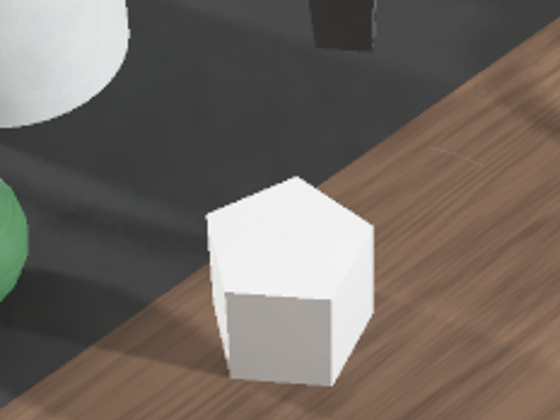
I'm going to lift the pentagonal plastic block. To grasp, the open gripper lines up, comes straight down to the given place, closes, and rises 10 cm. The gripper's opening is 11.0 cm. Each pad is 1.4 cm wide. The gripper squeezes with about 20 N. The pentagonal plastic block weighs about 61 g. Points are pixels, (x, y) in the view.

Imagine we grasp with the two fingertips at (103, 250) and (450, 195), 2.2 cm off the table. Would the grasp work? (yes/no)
no
